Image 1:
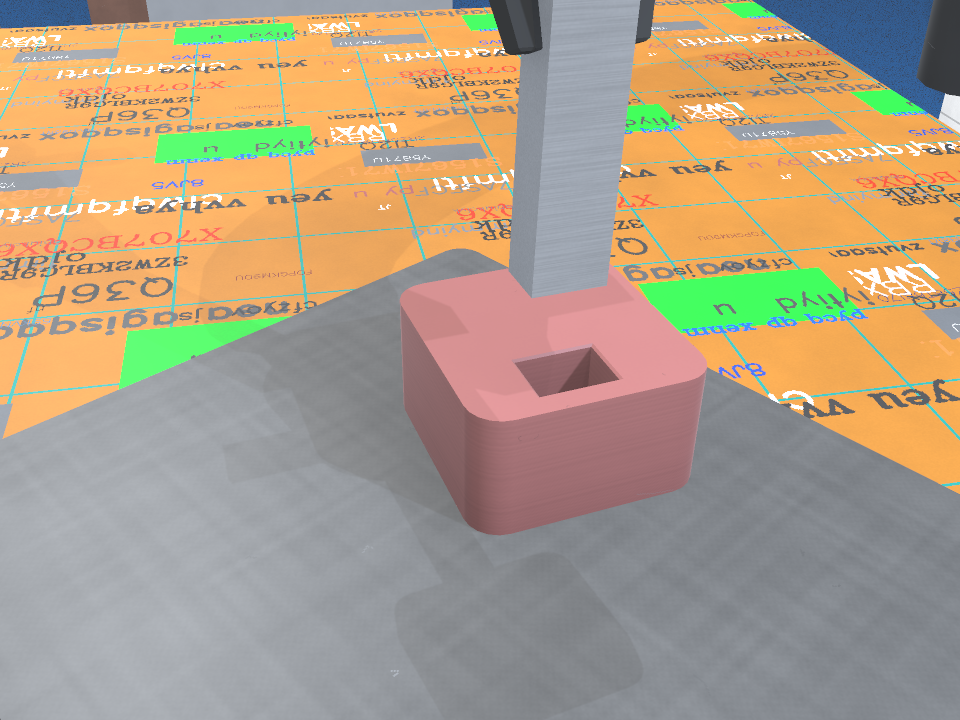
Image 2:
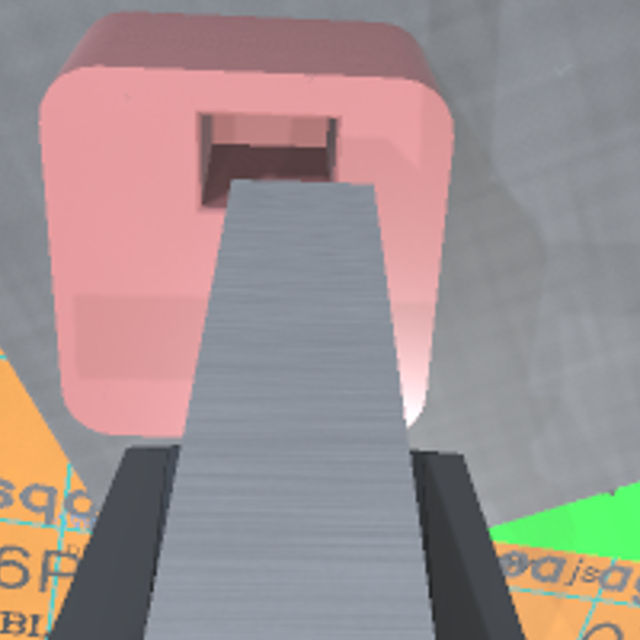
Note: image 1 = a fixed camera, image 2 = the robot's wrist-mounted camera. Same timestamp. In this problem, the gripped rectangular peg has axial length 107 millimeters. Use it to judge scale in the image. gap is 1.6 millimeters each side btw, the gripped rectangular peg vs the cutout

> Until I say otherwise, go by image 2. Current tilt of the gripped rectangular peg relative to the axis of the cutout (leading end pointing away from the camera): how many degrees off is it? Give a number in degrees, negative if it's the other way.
0
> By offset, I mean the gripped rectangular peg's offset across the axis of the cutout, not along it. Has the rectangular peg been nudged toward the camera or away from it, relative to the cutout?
Toward it
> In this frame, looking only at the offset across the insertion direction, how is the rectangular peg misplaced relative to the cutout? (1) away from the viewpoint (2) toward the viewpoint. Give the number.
2
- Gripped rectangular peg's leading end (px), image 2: (301, 227)
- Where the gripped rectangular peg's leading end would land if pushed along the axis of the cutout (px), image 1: (551, 377)
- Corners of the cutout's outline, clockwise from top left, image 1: (514, 360), (591, 344), (620, 377), (539, 395)
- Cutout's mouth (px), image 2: (268, 164)
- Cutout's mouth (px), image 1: (566, 369)
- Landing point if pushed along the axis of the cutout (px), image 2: (299, 155)
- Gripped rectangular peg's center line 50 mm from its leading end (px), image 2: (297, 401)
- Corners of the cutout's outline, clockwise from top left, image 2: (199, 114), (338, 119), (333, 212), (200, 208)
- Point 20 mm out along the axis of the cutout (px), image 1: (570, 310)
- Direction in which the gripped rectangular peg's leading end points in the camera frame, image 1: [-0.04, 0.84, 0.55]
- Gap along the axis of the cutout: 32.8 mm
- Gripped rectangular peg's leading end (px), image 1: (557, 278)
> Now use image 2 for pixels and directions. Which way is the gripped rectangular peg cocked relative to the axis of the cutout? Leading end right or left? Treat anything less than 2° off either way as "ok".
ok
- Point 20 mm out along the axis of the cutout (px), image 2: (266, 206)
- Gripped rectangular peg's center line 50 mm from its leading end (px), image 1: (572, 100)
